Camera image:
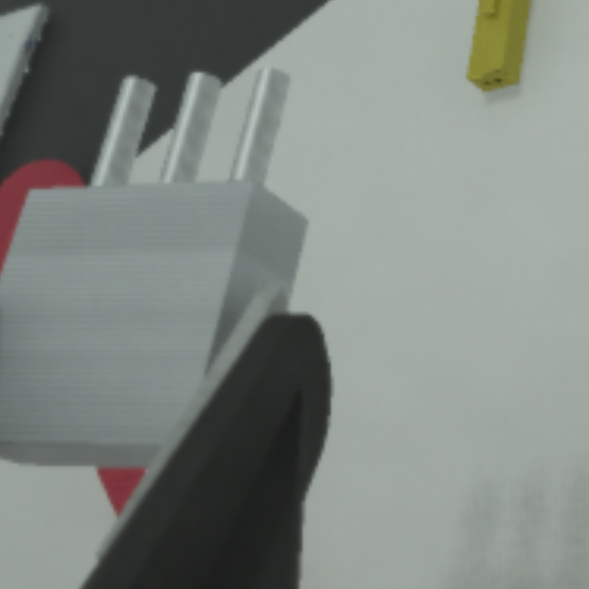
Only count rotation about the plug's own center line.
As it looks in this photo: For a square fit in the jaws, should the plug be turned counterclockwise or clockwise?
clockwise
